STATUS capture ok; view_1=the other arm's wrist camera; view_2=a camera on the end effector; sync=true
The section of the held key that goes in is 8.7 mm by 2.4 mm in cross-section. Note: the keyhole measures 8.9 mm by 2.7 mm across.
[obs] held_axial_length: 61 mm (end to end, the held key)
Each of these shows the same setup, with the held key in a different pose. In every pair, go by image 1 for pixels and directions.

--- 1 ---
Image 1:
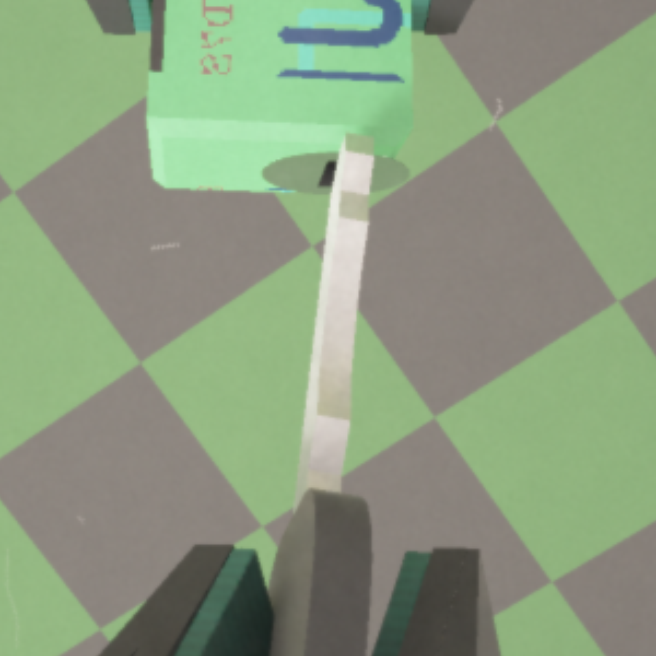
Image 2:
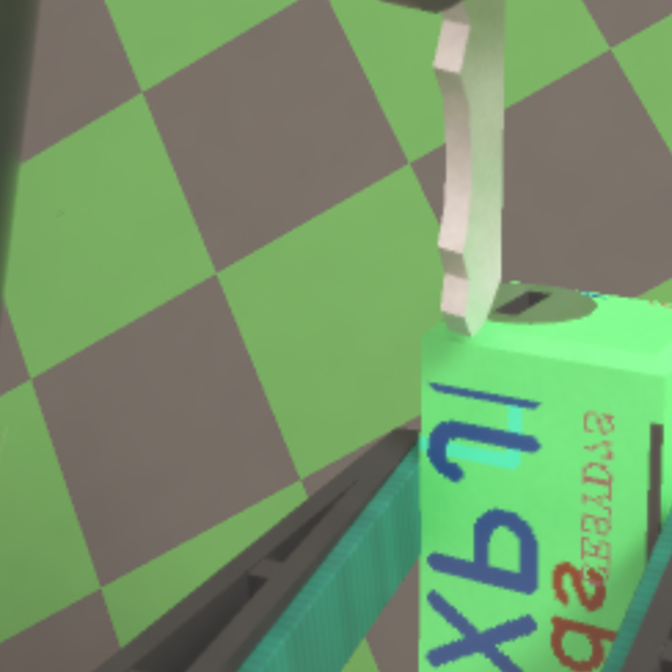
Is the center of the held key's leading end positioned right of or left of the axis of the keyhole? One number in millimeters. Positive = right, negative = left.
2.0
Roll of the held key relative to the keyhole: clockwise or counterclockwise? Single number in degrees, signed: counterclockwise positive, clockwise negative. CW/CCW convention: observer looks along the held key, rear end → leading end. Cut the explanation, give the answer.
-2
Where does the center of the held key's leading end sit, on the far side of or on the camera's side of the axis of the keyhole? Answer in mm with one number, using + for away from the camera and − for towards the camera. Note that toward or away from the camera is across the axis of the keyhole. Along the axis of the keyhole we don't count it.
-11.7
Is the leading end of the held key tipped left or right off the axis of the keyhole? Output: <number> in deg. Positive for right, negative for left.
5
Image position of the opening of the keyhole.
(335, 174)
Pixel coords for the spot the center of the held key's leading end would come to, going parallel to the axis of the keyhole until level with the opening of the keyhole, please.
(356, 135)

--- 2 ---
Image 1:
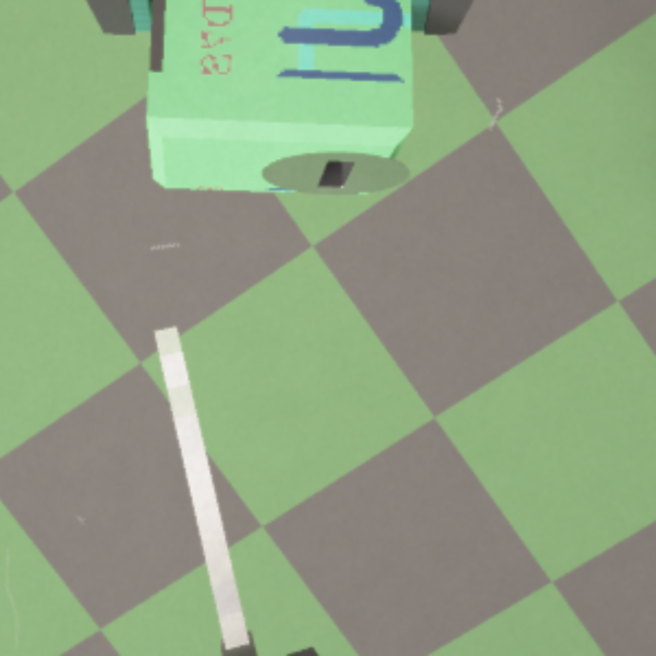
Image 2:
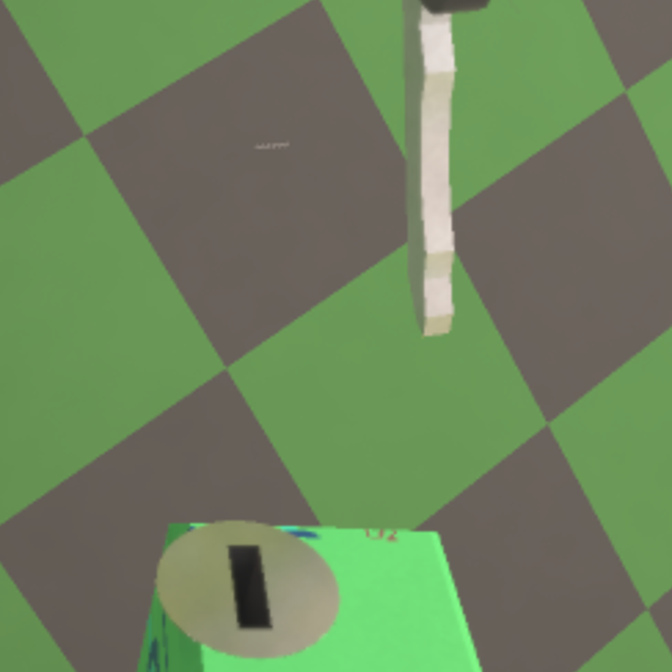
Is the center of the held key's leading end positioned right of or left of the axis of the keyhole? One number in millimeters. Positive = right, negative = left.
-17.3
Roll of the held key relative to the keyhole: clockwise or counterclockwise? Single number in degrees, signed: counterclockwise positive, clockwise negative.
1
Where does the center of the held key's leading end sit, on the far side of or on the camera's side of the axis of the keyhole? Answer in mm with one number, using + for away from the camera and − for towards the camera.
18.5
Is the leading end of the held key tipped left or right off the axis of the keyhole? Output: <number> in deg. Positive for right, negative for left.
-15
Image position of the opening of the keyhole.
(335, 174)
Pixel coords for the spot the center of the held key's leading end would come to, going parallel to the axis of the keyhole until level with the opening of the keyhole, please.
(170, 217)

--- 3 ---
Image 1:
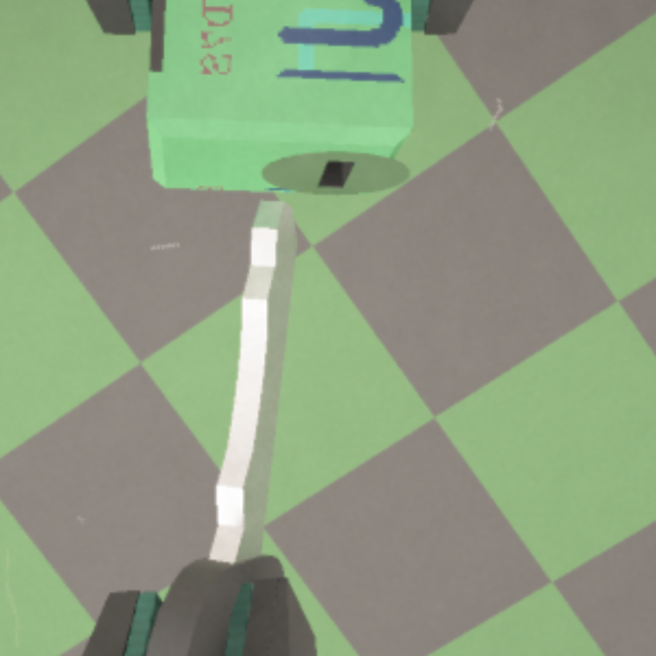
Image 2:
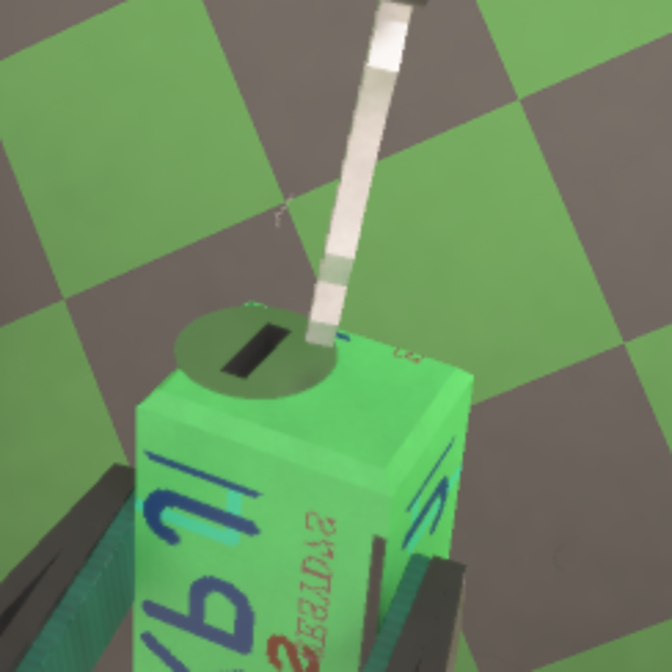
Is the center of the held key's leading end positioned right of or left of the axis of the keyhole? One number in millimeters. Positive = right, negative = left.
-5.8
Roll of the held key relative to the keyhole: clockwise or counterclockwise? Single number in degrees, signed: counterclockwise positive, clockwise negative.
22
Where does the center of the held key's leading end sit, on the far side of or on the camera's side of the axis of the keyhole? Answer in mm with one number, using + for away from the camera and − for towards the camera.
0.3
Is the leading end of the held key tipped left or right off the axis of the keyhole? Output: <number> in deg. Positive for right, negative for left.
6
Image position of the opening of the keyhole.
(335, 174)
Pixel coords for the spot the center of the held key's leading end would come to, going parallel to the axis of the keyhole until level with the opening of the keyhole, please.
(277, 174)

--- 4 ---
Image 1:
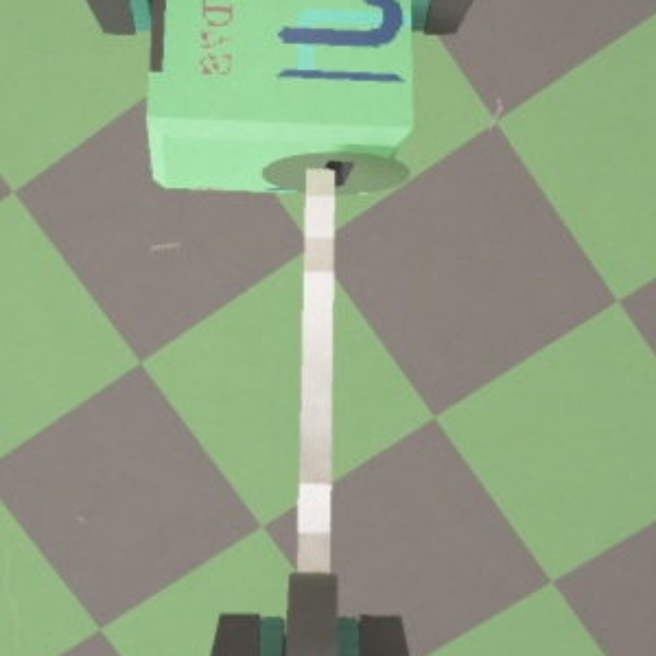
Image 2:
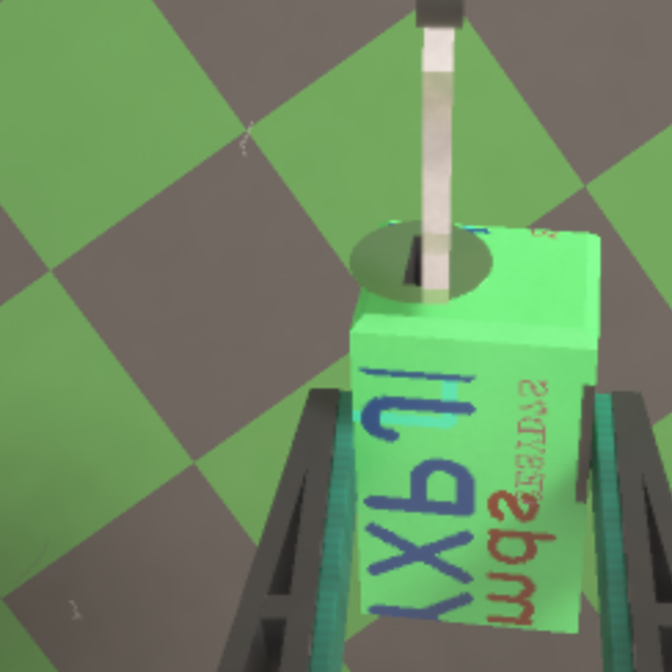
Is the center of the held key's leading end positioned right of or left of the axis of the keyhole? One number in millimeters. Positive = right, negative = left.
-1.4
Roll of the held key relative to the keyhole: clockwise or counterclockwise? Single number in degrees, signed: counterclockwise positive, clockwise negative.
7
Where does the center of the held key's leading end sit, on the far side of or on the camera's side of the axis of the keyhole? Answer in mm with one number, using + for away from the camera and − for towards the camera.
-10.2
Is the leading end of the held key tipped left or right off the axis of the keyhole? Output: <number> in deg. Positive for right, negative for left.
1
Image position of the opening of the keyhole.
(335, 174)
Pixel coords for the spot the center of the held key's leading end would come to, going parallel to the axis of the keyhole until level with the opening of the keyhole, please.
(320, 141)

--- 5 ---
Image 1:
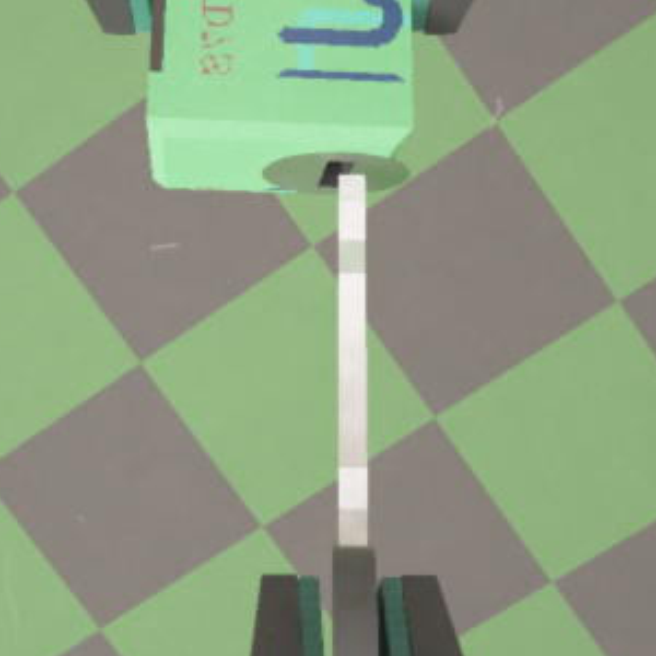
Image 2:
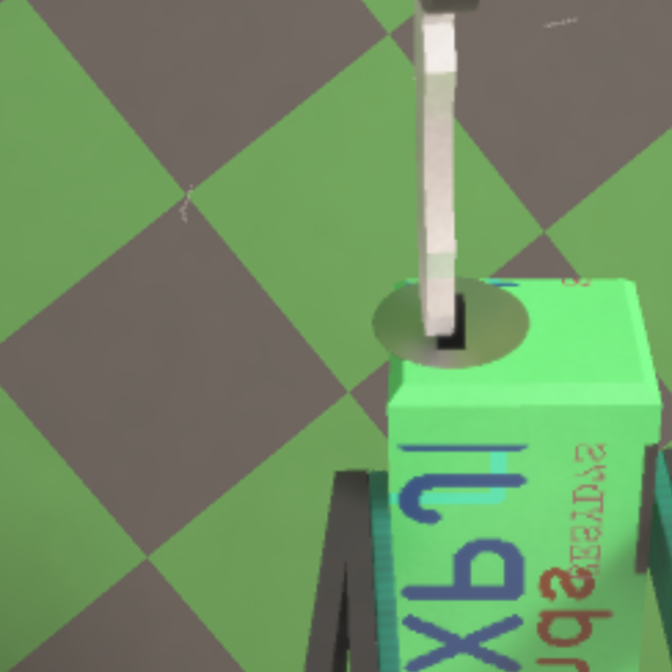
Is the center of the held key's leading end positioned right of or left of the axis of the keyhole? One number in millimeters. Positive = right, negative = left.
1.6
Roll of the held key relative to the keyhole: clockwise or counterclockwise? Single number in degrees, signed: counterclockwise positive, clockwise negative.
8
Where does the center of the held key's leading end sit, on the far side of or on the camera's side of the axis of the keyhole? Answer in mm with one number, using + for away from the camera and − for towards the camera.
-2.3
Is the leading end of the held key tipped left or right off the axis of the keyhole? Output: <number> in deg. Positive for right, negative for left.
0
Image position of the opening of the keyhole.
(335, 174)
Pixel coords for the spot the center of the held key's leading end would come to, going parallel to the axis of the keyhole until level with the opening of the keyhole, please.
(351, 167)
